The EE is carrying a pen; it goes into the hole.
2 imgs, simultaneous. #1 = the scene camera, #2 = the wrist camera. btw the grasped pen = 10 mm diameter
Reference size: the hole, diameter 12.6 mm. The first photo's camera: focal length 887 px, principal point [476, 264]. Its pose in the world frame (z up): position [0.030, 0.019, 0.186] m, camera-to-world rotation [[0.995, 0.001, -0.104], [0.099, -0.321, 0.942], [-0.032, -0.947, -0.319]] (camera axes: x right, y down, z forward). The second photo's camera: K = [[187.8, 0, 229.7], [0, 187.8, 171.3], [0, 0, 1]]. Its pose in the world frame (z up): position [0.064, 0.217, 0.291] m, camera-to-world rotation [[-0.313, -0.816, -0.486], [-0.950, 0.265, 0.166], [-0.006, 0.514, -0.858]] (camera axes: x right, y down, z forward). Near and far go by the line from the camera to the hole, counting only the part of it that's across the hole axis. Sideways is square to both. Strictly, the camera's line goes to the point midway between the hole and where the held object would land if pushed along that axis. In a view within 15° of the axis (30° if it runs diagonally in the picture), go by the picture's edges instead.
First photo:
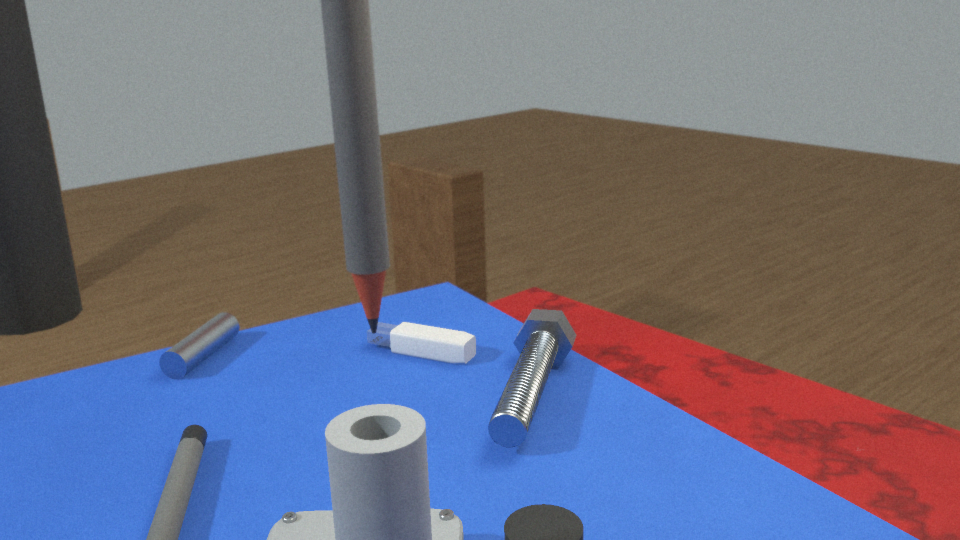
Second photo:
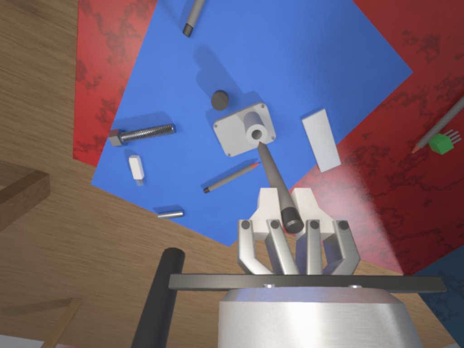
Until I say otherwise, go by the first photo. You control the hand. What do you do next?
Shift the pen 1.4 mm to the left. Then guide it straight in.
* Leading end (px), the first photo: [374, 332]
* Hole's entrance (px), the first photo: [375, 427]
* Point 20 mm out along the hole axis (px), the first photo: [369, 354]
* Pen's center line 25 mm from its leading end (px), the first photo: [365, 233]
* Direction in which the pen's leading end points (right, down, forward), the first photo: [0.04, 0.94, 0.34]
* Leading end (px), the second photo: [259, 141]
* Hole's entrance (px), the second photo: [256, 134]
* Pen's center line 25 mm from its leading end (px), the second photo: [263, 151]
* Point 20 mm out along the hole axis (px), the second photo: [258, 141]
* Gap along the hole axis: 25.9 mm
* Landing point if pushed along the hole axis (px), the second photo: [256, 133]
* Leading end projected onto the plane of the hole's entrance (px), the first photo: [381, 428]
